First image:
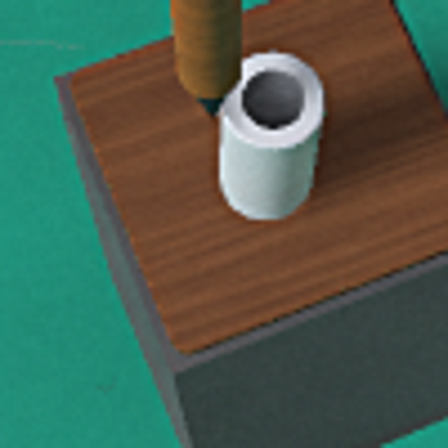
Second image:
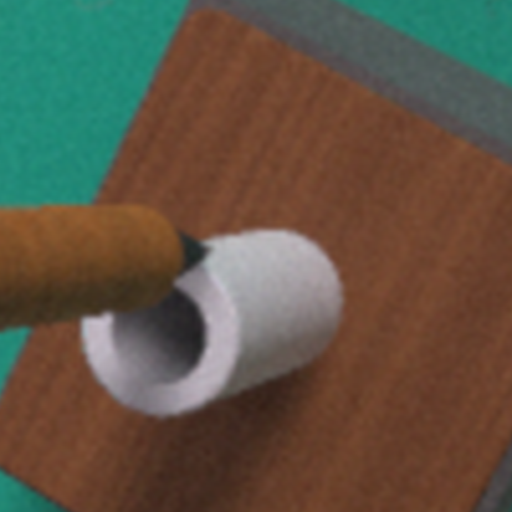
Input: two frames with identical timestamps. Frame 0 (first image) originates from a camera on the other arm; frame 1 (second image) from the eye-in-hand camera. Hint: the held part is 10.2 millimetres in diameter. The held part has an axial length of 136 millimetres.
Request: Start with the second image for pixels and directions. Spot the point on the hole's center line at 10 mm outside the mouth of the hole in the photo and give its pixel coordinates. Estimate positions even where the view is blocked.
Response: (124, 343)
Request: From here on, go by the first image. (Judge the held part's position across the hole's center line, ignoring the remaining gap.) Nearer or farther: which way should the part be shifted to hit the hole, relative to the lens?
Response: Farther
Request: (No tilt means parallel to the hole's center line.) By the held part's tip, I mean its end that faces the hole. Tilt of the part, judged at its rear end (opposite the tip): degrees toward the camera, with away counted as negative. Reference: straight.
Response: 1.6°
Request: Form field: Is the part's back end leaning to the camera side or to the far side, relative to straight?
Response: The back end leans 1.6° to the camera side.
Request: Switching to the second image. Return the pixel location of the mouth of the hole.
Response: (158, 333)
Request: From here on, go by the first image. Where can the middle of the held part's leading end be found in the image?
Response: (213, 116)
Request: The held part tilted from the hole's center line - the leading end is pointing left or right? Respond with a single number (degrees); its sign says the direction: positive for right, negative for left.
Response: 1.2
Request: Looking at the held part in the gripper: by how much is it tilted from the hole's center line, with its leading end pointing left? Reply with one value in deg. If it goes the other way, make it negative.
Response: -1.2
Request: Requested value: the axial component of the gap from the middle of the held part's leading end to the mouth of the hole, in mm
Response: 0.2 mm
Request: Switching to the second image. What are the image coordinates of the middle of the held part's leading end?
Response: (208, 250)
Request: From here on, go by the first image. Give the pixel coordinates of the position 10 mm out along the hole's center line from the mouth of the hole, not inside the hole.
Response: (275, 77)
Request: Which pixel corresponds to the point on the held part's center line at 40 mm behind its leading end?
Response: (207, 27)
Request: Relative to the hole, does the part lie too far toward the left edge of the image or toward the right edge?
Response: It lies too far toward the left edge.
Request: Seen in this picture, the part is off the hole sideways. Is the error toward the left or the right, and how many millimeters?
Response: Toward the left, 10.0 mm
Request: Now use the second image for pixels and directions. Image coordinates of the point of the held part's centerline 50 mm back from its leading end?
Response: (13, 267)
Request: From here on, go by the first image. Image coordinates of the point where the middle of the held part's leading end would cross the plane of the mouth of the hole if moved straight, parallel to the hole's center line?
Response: (213, 116)
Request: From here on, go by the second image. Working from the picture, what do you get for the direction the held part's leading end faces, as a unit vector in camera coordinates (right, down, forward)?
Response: [0.32, -0.03, 0.95]
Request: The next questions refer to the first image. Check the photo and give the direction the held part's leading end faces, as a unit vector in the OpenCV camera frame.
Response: [-0.08, 0.32, 0.94]
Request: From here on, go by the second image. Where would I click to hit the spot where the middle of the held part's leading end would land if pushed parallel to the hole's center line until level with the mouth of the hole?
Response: (208, 250)
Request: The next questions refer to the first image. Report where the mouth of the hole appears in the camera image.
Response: (273, 99)
